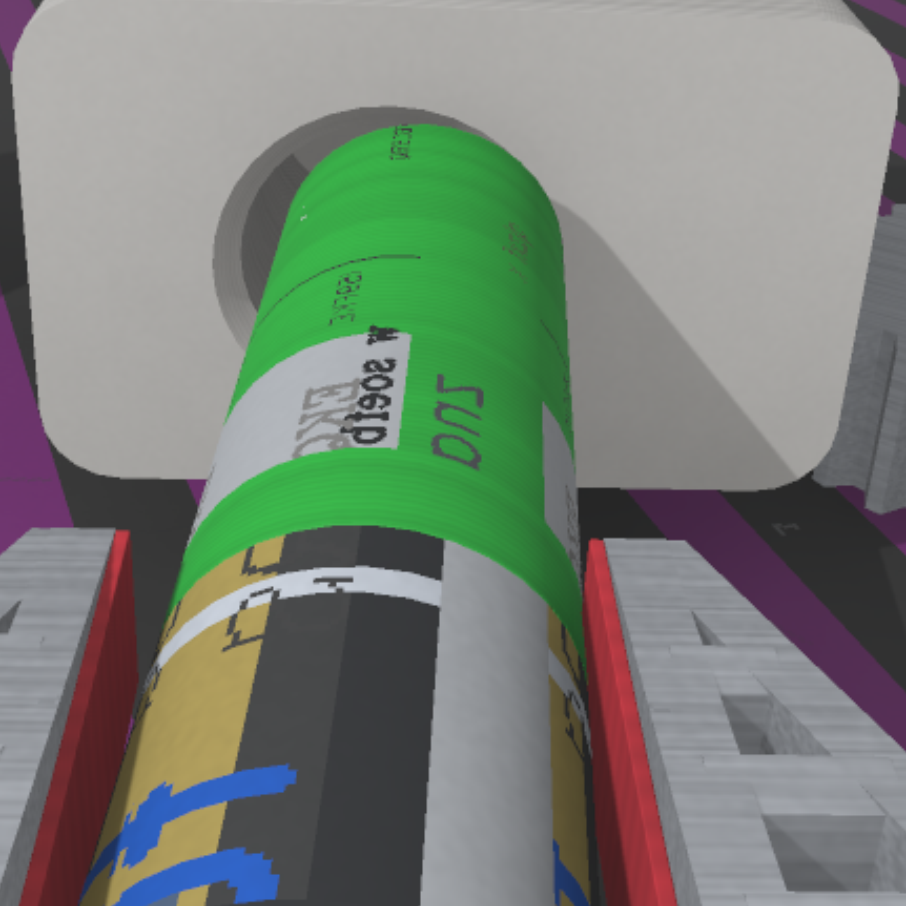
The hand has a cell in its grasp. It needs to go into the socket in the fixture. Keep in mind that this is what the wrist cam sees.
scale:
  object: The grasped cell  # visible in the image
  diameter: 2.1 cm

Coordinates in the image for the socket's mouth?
[386, 269]

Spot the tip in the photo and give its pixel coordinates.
[422, 252]

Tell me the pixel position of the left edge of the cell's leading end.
[283, 251]

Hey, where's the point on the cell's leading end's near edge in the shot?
[420, 122]

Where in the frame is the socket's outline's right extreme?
[534, 266]

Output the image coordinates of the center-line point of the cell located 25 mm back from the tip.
[400, 434]

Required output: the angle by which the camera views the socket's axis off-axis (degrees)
26 deg

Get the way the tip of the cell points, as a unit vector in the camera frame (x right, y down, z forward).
[0.05, -0.47, 0.88]

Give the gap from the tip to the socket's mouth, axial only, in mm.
3 mm

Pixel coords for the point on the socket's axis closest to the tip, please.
[386, 288]

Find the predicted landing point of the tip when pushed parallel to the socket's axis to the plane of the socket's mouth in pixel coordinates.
[421, 235]

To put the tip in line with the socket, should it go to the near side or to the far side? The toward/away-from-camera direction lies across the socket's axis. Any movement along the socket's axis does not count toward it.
Far side

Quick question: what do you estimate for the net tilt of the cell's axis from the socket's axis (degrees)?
4 deg
